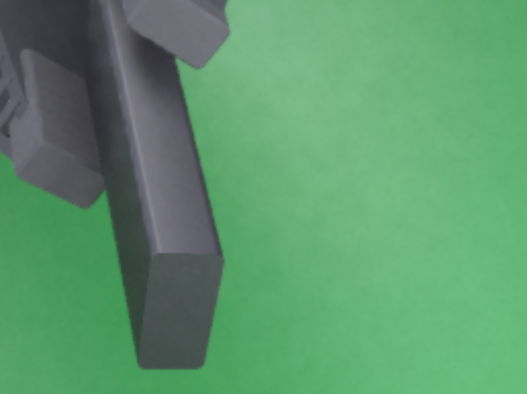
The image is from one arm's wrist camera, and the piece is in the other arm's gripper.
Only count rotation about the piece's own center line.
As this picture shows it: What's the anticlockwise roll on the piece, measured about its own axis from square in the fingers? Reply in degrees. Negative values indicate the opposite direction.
29
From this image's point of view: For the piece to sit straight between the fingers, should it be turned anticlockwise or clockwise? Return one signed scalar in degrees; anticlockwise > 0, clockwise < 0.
-29
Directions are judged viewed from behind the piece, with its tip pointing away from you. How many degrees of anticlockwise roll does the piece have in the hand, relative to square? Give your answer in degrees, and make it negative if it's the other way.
-29
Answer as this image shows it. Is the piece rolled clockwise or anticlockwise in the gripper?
anticlockwise
